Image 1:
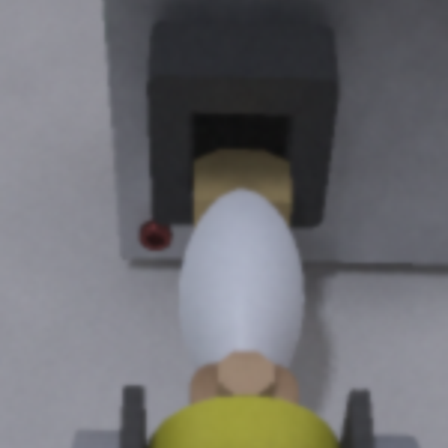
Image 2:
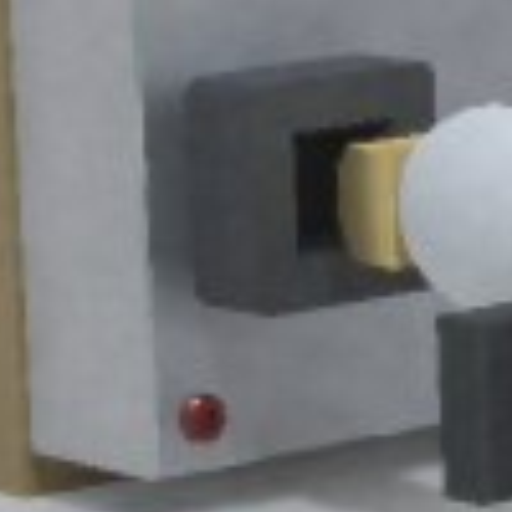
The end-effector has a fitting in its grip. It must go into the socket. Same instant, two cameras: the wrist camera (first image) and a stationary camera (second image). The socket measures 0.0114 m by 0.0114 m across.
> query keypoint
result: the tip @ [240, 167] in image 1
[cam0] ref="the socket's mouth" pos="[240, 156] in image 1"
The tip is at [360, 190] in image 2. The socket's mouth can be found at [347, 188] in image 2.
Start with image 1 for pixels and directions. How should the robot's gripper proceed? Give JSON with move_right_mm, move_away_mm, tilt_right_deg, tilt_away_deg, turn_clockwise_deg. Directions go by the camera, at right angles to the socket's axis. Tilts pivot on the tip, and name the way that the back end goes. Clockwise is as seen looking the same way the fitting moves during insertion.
{"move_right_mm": 0.0, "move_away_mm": 0.0, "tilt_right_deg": 0, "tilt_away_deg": 0, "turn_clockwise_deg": 0}
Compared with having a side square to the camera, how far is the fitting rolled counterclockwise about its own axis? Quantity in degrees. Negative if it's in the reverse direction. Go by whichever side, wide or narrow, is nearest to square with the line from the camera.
-2
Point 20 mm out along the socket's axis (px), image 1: [240, 271]
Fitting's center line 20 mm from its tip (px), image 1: [241, 284]
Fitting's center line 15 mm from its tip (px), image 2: [455, 206]
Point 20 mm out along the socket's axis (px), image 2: [474, 209]
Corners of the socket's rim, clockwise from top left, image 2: [297, 138], [391, 123], [395, 238], [303, 254]
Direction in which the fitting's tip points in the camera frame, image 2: [-0.61, -0.08, 0.79]
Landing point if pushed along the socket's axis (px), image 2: [347, 188]
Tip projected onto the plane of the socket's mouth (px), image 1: [240, 156]
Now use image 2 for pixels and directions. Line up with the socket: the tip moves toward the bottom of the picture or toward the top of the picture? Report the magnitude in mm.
0 mm
